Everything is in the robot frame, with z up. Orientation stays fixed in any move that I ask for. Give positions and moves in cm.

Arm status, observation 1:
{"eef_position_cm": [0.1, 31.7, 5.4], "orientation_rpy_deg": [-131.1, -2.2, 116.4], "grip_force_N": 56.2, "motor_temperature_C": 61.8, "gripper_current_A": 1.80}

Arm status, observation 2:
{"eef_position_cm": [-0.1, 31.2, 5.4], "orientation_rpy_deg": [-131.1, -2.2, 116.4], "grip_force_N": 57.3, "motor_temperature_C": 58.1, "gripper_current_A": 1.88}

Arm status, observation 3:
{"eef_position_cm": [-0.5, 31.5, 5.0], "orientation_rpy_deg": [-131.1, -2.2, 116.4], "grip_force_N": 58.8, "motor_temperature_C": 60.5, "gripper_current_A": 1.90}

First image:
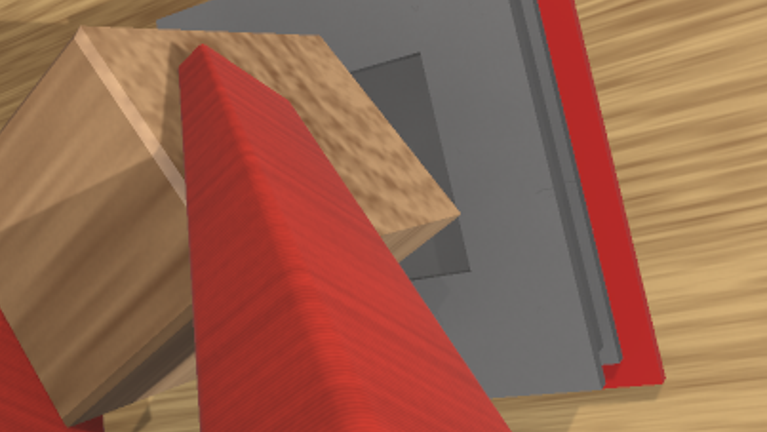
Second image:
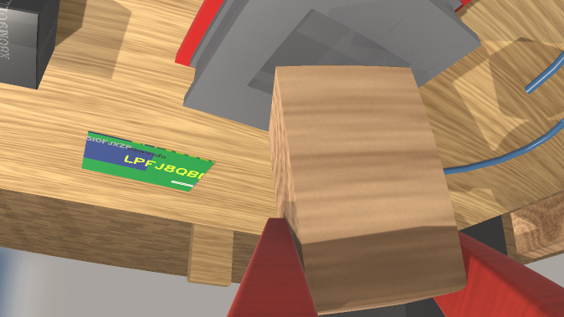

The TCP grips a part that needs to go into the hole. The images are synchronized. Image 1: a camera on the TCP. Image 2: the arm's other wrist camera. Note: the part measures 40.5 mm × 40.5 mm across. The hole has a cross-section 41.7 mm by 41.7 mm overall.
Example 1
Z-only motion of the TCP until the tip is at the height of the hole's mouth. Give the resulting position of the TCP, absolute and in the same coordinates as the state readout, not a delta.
[-0.5, 31.5, 3.7]

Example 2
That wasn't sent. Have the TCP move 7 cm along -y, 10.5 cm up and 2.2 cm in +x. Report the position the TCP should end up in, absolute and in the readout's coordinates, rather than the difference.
[1.7, 24.5, 15.5]

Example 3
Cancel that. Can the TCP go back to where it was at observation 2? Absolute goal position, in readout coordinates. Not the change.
[-0.1, 31.2, 5.4]

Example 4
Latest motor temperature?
60.5 C
